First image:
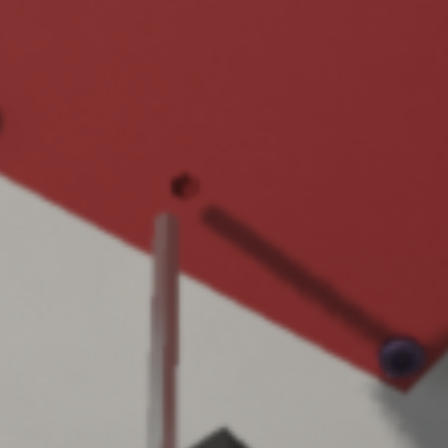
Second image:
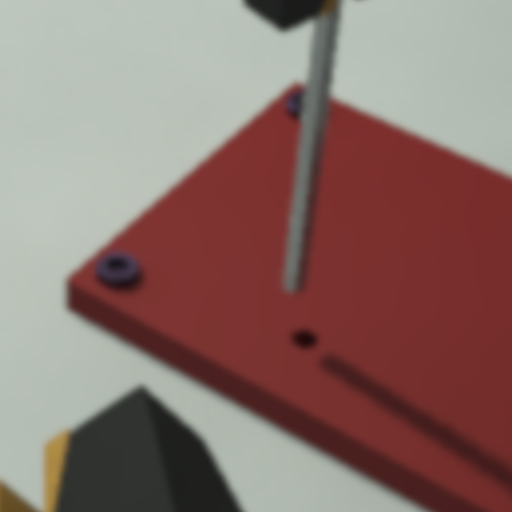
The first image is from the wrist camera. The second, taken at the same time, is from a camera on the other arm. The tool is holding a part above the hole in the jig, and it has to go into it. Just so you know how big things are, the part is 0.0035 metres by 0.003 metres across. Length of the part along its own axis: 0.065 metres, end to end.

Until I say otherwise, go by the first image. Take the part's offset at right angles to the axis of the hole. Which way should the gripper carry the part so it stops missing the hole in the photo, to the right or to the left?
It should carry it to the right.
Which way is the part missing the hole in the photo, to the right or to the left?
It's missing it to the left.
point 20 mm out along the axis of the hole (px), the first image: [186, 272]
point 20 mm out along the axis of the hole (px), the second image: [319, 232]
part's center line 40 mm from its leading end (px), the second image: [323, 45]
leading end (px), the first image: [166, 223]
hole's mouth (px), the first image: [185, 187]
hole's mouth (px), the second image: [304, 339]
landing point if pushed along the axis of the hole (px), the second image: [287, 336]
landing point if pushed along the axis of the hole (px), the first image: [167, 184]
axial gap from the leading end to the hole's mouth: 10 mm
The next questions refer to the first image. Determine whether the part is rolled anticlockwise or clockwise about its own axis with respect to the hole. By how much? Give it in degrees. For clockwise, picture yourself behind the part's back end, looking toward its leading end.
Hard to tell from this view: somewhere between 18 degrees clockwise and 22 degrees anticlockwise. A closer look or another angle would help.
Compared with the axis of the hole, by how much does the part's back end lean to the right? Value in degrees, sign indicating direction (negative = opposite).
0
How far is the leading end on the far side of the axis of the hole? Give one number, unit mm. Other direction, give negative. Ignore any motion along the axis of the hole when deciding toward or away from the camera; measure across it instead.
0
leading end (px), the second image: [294, 286]
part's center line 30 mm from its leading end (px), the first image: [163, 377]
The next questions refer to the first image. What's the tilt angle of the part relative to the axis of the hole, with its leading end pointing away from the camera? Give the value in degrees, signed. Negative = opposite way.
-1
